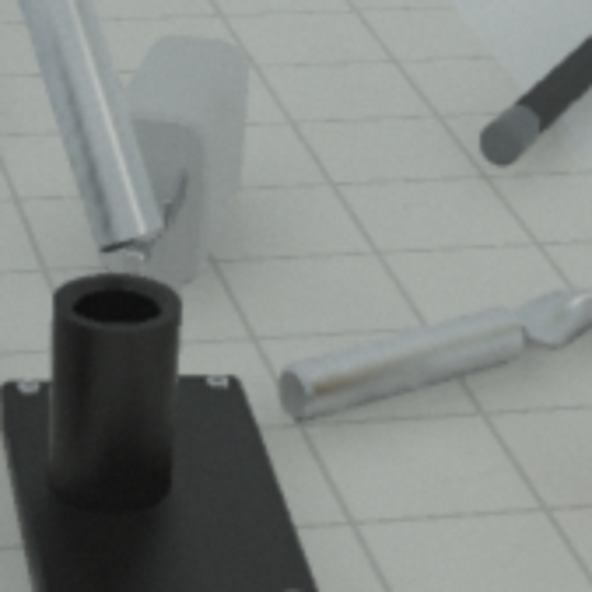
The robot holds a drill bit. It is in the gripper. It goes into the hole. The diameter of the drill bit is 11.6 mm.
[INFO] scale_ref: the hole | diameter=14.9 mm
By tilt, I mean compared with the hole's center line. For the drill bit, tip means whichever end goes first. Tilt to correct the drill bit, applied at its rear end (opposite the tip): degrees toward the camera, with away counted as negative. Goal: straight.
22°
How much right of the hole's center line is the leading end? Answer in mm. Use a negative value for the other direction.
2
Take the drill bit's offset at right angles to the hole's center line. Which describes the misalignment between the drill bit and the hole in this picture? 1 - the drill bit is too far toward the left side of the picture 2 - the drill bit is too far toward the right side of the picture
2
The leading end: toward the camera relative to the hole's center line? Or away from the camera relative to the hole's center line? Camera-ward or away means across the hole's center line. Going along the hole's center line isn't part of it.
toward
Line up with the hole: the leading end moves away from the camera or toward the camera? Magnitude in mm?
away, 4 mm
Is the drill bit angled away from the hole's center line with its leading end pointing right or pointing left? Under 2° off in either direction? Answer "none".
right
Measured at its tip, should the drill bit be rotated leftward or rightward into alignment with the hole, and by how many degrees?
Leftward, 20°
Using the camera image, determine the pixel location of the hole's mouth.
[117, 301]
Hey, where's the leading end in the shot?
[132, 244]
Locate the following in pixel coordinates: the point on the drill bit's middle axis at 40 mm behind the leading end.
[56, 3]
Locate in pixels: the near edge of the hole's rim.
[116, 321]
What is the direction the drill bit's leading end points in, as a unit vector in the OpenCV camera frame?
[0.31, 0.92, 0.25]
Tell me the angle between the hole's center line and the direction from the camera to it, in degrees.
64°
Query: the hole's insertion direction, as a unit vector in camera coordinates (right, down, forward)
[-0.03, 0.79, 0.61]
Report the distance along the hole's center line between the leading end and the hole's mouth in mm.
12 mm
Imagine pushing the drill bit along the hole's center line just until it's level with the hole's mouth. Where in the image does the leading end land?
[128, 311]
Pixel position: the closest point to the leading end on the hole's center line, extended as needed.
[120, 234]
